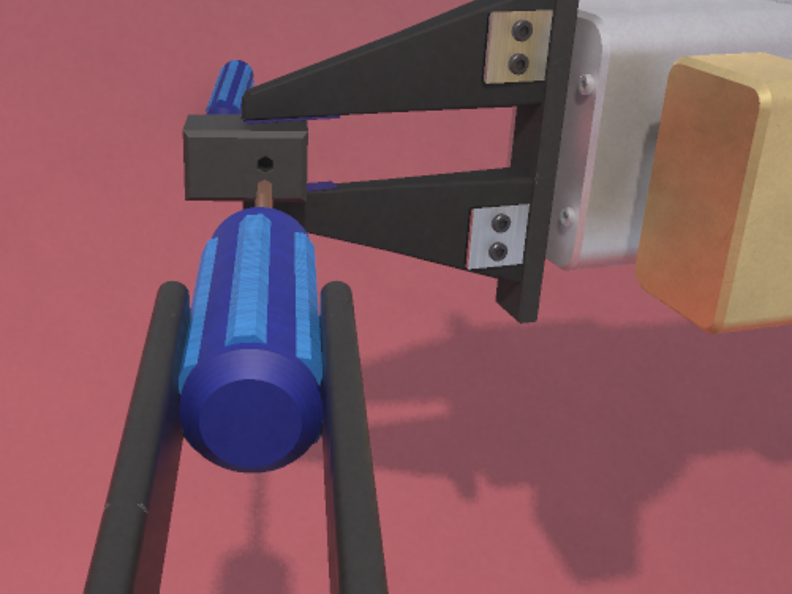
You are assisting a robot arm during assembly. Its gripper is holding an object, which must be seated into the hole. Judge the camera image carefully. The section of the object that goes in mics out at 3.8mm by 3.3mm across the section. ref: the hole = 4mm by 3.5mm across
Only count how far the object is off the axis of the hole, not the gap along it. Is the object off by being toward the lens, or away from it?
Away from the lens, 1.7 mm.
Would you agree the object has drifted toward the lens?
No
